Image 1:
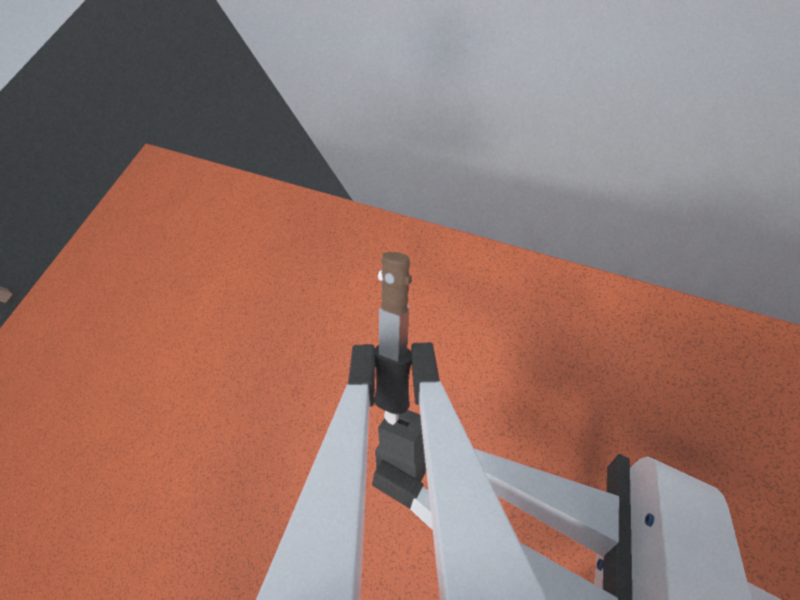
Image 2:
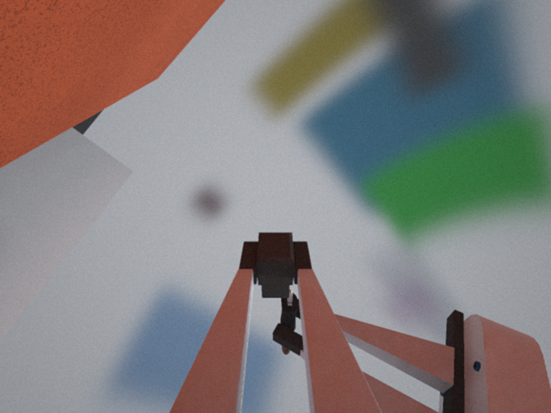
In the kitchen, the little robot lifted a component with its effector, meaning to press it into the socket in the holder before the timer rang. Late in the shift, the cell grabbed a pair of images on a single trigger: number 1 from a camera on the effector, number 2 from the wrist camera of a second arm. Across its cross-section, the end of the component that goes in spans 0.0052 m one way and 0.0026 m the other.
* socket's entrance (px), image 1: (403, 422)
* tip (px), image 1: (391, 422)
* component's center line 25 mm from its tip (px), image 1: (392, 378)
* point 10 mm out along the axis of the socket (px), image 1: (403, 406)
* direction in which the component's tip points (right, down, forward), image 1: [-0.03, 0.86, 0.51]
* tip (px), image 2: (290, 290)
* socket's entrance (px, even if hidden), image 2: (275, 284)
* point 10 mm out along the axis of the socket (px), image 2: (275, 293)
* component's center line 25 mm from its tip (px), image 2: (288, 312)
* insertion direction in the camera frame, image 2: [0.00, -0.77, -0.63]
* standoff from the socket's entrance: 8.6 mm
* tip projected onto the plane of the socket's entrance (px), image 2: (290, 282)
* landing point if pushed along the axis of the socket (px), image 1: (391, 436)

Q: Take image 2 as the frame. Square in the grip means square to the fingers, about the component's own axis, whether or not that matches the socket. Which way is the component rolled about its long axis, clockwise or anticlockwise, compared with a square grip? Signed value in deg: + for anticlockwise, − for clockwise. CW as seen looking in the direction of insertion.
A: -31

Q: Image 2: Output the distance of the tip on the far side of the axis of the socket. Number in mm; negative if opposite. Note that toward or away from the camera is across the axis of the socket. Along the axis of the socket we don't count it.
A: 1.5

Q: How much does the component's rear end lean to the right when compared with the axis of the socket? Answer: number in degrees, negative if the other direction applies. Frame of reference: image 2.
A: 0

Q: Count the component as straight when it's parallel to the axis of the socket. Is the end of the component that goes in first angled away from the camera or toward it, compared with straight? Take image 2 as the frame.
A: away
